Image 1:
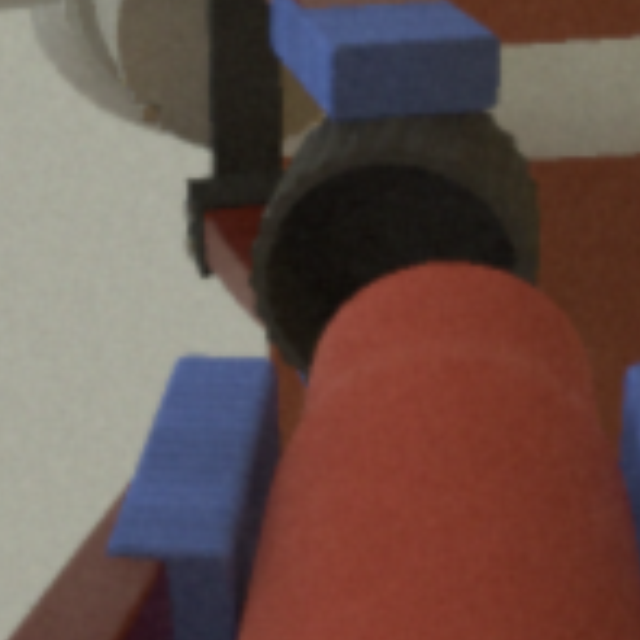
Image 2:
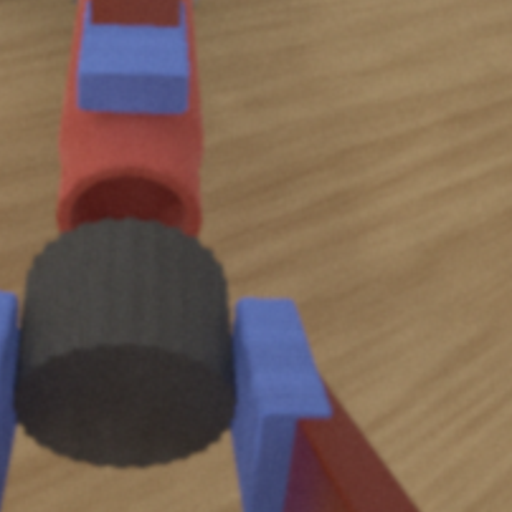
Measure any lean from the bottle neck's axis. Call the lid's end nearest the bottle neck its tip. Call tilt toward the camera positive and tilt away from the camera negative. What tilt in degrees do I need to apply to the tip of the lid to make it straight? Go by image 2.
-3.1°
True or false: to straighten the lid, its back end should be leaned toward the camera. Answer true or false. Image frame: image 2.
true
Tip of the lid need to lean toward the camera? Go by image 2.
No
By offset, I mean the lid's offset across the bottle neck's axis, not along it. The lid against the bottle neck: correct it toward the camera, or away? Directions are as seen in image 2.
away
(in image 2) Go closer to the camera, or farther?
Farther.
